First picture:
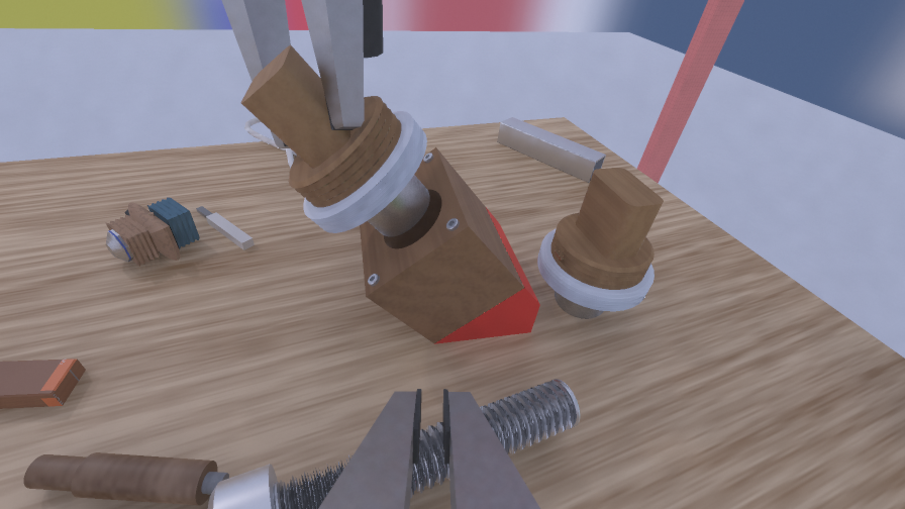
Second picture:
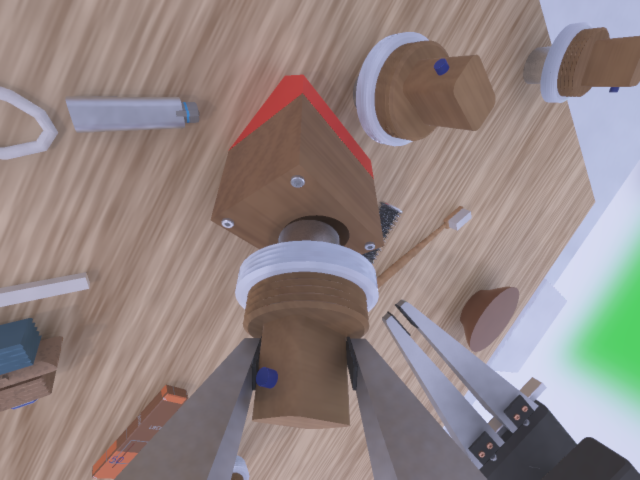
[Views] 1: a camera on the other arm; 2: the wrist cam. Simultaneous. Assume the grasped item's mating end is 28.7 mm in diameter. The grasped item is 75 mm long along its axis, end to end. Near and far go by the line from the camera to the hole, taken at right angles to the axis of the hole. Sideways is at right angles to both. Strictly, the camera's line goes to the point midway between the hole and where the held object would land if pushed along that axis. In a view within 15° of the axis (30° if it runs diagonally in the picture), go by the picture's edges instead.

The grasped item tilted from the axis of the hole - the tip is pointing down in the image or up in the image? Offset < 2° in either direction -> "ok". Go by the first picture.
ok
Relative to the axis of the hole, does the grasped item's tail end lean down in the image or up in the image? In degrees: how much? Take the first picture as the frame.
up, 1°
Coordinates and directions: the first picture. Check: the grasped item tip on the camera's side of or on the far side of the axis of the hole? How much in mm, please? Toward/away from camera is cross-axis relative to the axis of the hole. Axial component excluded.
far side, 3.6 mm
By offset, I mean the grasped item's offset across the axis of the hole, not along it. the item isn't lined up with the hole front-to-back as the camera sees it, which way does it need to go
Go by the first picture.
forward, toward the camera
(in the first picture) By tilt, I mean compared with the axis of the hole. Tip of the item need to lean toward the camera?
No
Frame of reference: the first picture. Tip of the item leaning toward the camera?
Yes
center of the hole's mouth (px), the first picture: [411, 218]
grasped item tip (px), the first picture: [405, 212]
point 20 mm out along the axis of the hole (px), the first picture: [382, 189]
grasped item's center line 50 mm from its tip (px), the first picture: [322, 128]
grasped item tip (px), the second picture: [309, 238]
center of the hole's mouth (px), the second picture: [315, 237]
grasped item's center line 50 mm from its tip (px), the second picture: [305, 344]
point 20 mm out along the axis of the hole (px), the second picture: [315, 273]
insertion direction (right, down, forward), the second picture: [-0.01, -0.82, 0.58]
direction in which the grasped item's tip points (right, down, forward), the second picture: [0.00, -0.79, 0.61]
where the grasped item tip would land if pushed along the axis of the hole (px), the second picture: [309, 234]
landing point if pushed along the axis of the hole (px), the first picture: [408, 215]
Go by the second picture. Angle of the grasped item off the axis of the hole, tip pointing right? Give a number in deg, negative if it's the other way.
1
